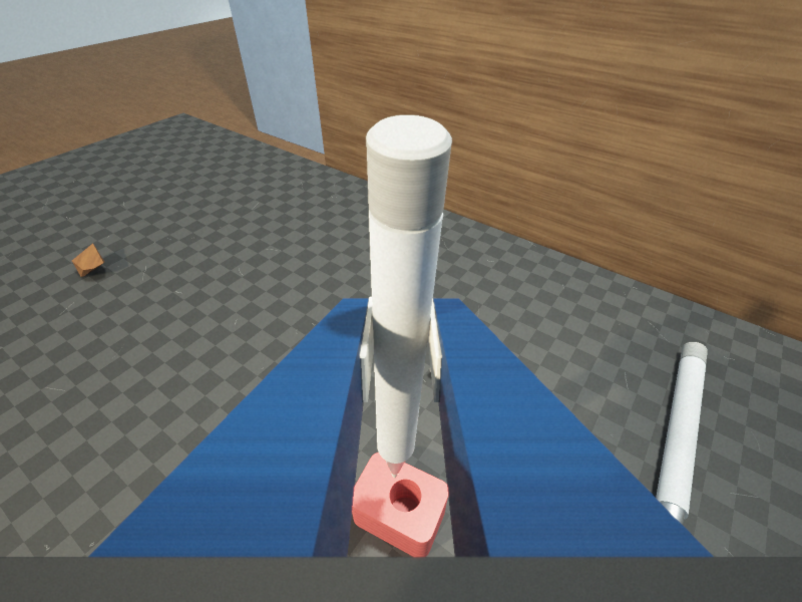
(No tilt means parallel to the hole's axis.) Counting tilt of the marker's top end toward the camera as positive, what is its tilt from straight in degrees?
4°

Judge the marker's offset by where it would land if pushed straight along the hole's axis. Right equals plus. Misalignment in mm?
-4.7 mm

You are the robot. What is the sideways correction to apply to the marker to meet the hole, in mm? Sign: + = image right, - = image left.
+4.7 mm

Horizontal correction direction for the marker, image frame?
right
